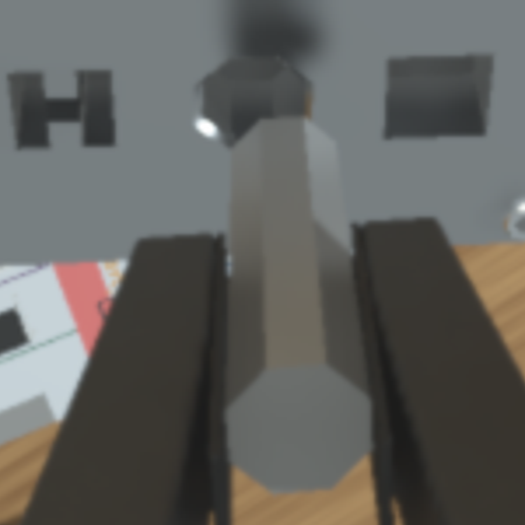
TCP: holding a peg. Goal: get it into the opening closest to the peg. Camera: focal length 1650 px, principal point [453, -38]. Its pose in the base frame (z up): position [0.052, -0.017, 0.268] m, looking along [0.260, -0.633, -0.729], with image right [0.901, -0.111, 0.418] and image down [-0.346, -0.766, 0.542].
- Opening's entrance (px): [253, 103]
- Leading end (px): [284, 166]
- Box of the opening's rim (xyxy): [199, 61, 306, 144]
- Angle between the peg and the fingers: 0°
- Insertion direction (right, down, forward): [-0.13, -0.57, 0.81]
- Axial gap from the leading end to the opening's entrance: 12.3 mm
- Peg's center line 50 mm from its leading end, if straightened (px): [307, 502]

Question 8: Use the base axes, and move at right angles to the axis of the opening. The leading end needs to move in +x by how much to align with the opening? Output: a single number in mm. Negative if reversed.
-3.3

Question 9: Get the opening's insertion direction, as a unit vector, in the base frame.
[0.29, -0.06, -0.95]

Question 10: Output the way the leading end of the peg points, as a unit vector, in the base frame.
[0.24, -0.37, -0.90]

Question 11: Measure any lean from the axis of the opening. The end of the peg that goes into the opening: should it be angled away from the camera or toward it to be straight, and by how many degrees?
Toward the camera, 19°

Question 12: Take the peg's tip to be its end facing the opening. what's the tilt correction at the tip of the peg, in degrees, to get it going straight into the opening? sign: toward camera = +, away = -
+19°
